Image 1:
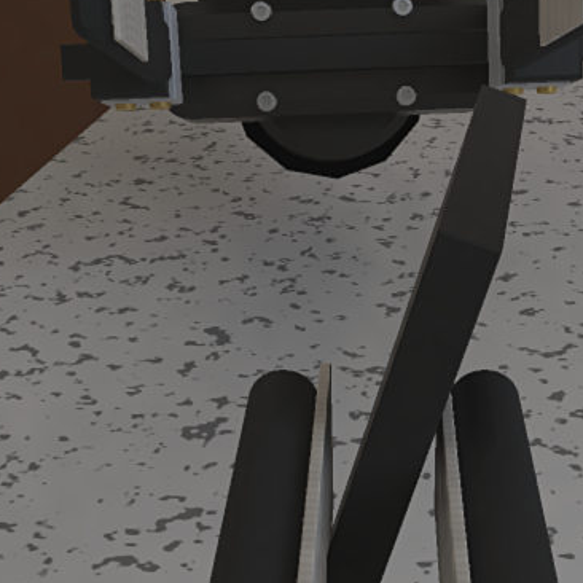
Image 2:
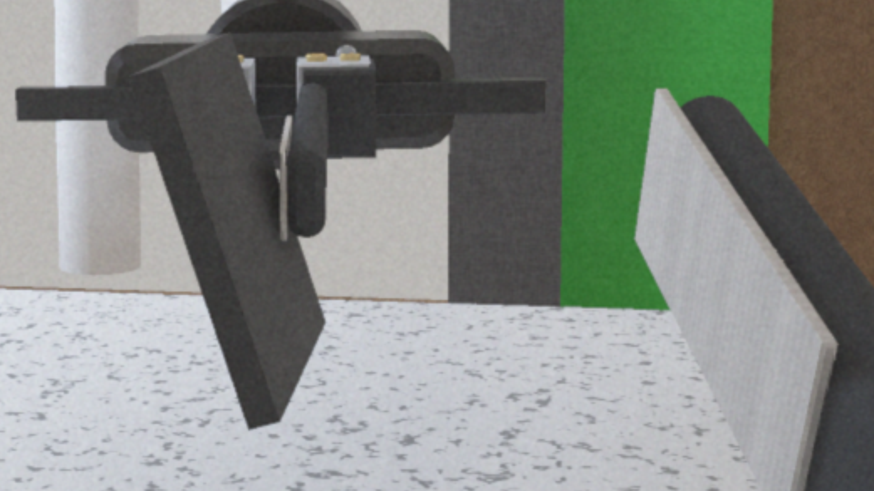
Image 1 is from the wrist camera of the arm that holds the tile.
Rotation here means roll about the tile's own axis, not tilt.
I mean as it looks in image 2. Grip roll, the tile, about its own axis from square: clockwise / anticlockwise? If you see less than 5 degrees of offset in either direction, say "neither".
Anticlockwise
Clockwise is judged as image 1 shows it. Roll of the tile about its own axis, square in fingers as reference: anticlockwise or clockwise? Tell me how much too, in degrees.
Clockwise, 17 degrees
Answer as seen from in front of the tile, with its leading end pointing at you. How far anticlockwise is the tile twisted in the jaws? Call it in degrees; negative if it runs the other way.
17
